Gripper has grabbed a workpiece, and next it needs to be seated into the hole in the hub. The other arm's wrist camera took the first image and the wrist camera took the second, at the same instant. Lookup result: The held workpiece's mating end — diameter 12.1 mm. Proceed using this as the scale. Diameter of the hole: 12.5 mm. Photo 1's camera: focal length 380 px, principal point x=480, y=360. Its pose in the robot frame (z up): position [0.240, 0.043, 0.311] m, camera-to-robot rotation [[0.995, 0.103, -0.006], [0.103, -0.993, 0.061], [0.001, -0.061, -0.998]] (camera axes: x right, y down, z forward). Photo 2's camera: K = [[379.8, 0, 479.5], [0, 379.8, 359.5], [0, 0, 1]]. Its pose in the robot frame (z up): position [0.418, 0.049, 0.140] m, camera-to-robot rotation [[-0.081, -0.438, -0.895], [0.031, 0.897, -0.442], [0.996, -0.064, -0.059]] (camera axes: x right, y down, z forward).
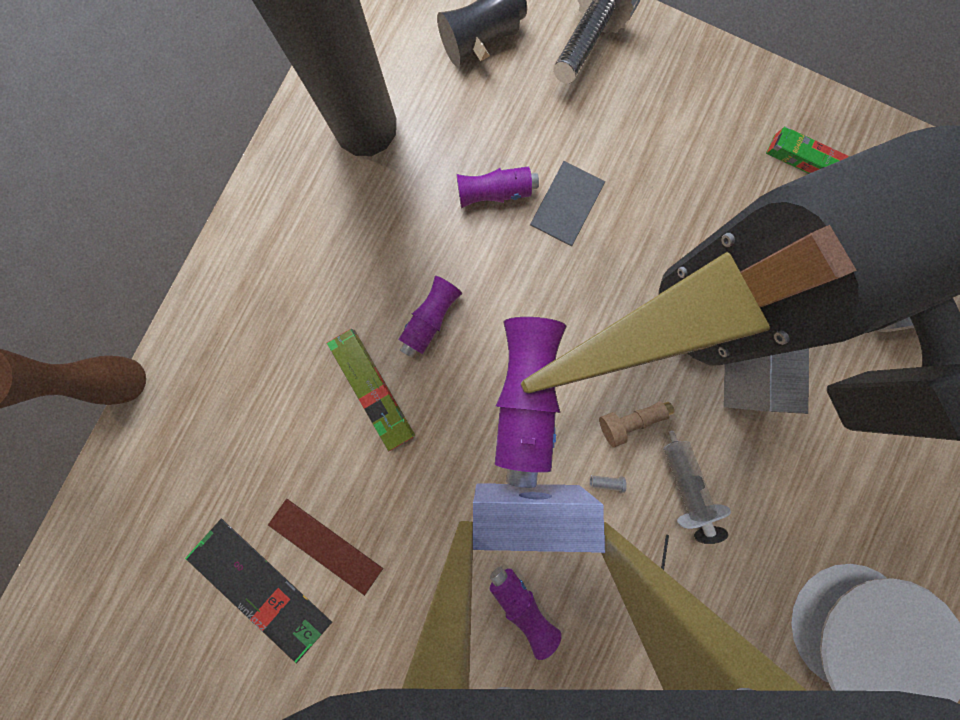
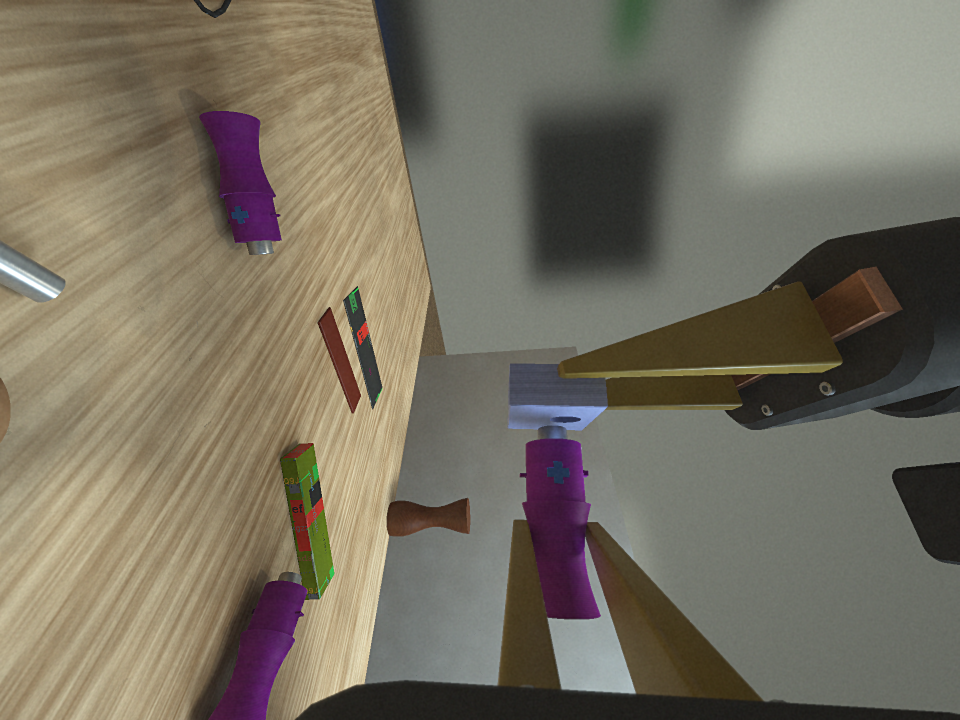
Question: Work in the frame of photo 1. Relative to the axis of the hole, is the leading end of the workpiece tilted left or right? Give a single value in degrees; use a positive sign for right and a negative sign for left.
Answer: -5
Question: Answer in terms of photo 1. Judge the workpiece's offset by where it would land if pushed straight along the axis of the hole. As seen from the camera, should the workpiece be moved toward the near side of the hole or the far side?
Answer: near
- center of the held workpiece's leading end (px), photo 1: x=521, y=484
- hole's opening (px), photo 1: x=535, y=495
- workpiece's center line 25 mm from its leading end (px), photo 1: x=526, y=420
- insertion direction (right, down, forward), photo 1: [-0.01, 0.99, -0.13]
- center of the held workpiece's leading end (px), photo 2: x=552, y=429
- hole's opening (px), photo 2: x=565, y=419
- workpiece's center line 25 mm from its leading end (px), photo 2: x=555, y=492
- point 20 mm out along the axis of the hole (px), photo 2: x=567, y=470
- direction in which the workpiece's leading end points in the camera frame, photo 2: [0.03, -0.90, 0.43]
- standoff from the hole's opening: 3.1 mm
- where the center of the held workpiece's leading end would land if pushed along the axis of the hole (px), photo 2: x=551, y=421
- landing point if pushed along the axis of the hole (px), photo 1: x=521, y=492
